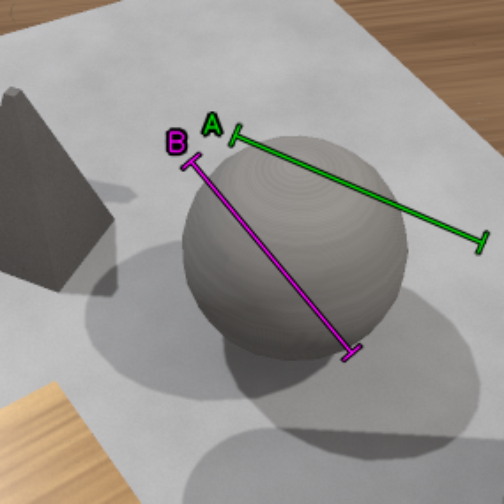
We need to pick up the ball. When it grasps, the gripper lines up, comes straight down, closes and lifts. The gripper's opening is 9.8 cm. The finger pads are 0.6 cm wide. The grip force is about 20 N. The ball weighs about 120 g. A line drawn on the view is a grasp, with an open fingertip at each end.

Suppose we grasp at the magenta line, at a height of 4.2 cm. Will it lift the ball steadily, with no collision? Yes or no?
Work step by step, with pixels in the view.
Open fingertips: (191, 161) and (351, 353)
Way in: clear.
The fingers overlap it by 3.0 cm from their tips.
Width at the pads: 6.9 cm
Once gripped, the pads press on it about 15° from head-on.
Weight: about 120 g
Center of mass: (293, 248), 1.2 cm horizontally from the middle of where it's gripped
The pads can hold that.
Answer: Yes
